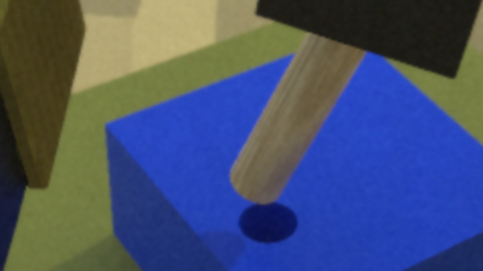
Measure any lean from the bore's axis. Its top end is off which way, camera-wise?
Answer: Toward the camera.

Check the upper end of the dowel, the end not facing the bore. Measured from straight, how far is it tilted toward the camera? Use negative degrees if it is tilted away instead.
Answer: 7°

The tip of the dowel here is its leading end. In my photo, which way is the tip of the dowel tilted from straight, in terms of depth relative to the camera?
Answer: Away from the camera

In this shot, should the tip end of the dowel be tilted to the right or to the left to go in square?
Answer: It should be tilted to the right.

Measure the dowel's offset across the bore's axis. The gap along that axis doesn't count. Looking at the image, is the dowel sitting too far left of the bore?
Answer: Yes

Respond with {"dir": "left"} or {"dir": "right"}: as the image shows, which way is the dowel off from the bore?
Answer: {"dir": "left"}
